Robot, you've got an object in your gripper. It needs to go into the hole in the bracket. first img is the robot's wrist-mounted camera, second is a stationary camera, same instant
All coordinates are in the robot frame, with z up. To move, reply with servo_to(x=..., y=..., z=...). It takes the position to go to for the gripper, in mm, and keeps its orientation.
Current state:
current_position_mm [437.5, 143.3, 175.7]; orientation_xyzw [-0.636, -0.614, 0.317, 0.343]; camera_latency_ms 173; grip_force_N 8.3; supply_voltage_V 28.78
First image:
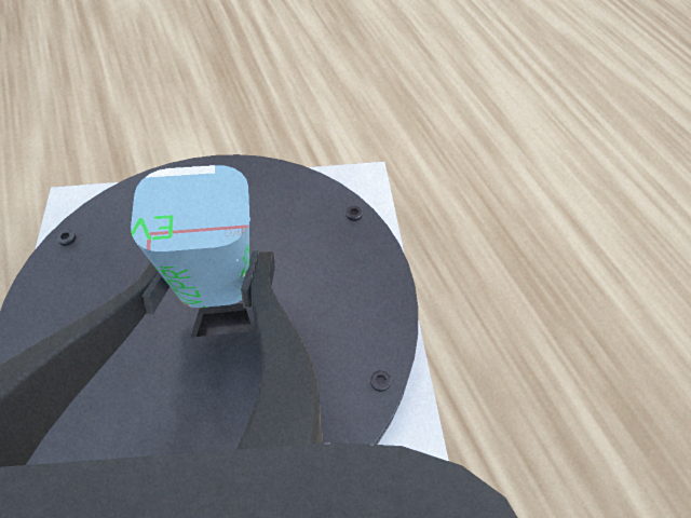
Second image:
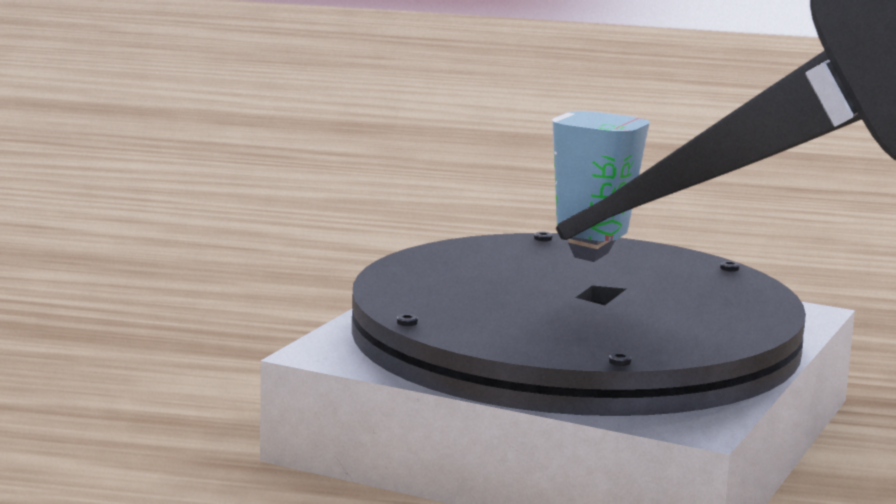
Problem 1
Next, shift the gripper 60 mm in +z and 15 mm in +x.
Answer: servo_to(x=452.5, y=143.3, z=235.7)
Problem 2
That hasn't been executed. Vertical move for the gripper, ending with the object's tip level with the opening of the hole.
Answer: servo_to(x=437.5, y=143.3, z=164.3)
